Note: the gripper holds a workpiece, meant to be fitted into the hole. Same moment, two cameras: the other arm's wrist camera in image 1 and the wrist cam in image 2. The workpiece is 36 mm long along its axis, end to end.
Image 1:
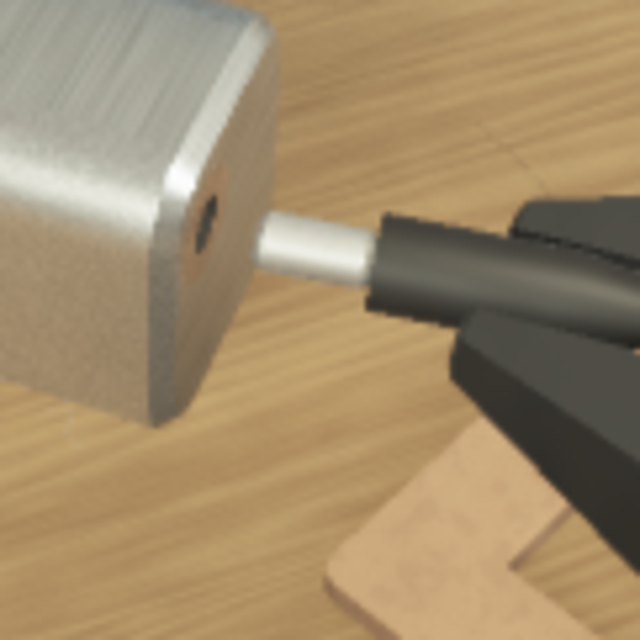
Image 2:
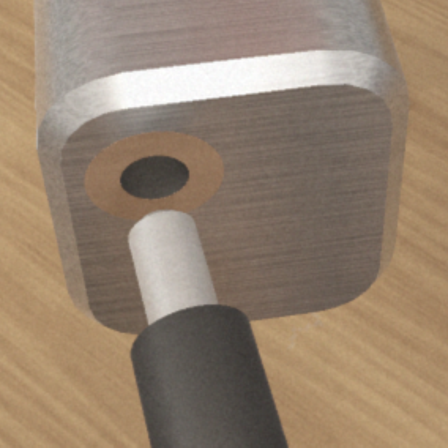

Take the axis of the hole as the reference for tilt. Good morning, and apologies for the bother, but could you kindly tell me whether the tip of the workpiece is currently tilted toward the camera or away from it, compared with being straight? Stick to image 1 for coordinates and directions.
Toward
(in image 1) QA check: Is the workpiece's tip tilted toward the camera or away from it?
The tip is tilted 5° toward the camera.
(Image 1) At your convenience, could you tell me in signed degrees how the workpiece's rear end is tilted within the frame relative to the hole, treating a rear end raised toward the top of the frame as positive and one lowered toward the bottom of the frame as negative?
+5°
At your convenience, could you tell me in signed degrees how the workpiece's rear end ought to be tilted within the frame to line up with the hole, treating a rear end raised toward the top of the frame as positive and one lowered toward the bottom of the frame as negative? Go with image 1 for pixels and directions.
-5°
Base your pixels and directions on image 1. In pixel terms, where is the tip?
[256, 238]
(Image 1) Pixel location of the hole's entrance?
[206, 224]
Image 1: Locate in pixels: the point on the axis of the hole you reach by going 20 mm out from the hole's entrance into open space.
[414, 286]
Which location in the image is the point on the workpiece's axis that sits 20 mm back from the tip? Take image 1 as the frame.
[473, 281]
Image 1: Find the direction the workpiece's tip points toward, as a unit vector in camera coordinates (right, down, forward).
[-0.98, -0.19, 0.11]
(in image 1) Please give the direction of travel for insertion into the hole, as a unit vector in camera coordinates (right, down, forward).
[-0.94, -0.28, 0.19]
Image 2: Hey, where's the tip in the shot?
[159, 224]
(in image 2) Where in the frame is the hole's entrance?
[154, 177]
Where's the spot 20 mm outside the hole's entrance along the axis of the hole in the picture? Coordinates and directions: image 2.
[177, 394]
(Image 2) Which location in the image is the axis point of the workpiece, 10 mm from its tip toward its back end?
[187, 329]
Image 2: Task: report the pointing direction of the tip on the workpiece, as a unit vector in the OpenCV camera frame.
[-0.27, -0.66, 0.70]
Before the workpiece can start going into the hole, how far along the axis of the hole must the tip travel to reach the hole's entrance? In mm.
4.9 mm
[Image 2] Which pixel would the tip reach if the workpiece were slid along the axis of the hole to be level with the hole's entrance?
[154, 176]
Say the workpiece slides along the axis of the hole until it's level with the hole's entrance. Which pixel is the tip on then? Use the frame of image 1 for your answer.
[206, 223]
